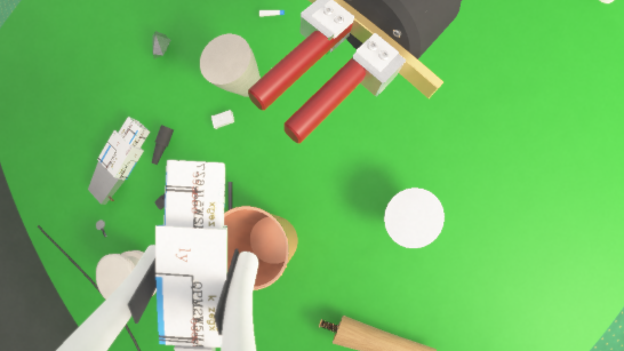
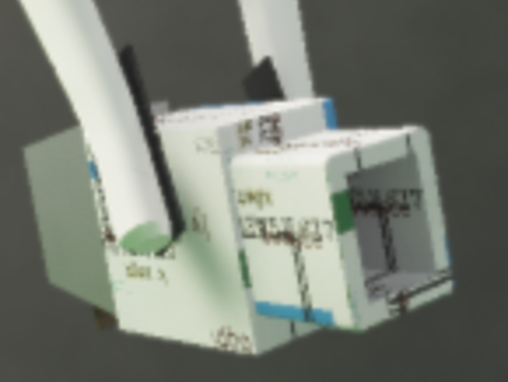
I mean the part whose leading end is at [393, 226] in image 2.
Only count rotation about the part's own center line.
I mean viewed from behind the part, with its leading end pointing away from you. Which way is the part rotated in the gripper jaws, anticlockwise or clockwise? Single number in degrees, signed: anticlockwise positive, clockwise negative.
-13
